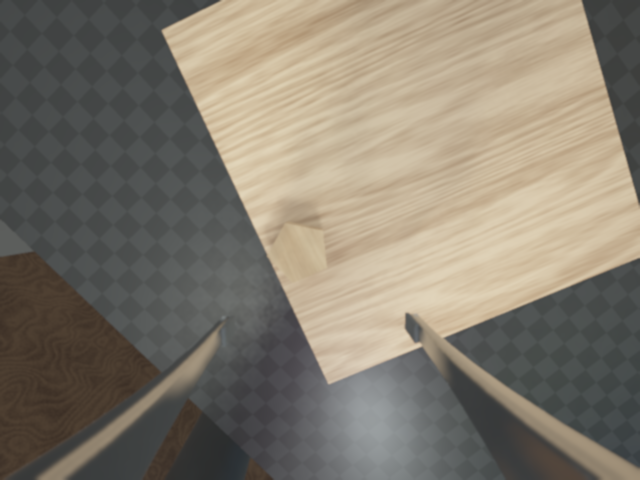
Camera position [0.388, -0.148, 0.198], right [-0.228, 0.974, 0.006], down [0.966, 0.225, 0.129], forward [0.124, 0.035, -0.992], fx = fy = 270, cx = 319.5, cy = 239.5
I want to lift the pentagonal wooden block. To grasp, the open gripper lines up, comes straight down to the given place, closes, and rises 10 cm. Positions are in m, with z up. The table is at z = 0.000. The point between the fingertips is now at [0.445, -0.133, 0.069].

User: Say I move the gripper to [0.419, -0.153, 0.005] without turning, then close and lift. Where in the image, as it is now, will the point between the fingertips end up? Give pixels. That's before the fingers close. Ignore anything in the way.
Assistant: [301, 245]

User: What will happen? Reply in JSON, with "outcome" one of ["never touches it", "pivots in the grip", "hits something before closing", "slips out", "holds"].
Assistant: {"outcome": "holds"}
